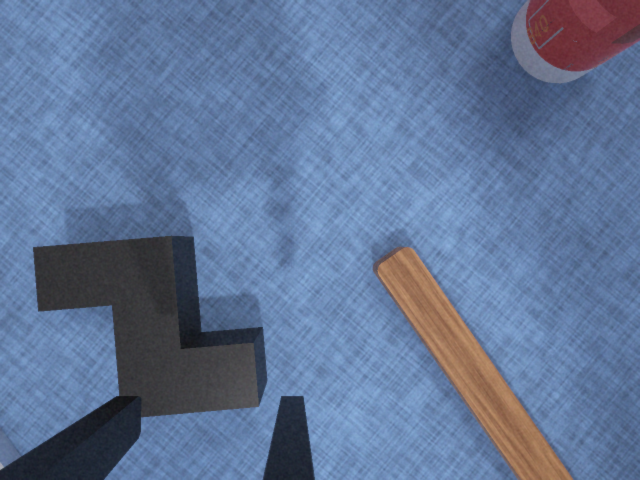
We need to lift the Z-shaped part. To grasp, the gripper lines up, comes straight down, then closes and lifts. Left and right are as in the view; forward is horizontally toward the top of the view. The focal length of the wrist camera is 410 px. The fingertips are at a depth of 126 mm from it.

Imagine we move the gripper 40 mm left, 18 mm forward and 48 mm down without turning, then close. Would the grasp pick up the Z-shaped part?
No.

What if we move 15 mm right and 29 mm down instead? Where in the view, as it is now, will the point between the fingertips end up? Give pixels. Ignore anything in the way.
[270, 382]

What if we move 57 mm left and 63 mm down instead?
[121, 357]

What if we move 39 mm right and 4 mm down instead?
[338, 409]

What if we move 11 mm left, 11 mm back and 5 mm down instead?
[180, 443]

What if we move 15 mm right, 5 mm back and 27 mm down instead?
[268, 396]

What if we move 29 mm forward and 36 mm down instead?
[234, 302]

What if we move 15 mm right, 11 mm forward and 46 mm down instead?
[273, 342]
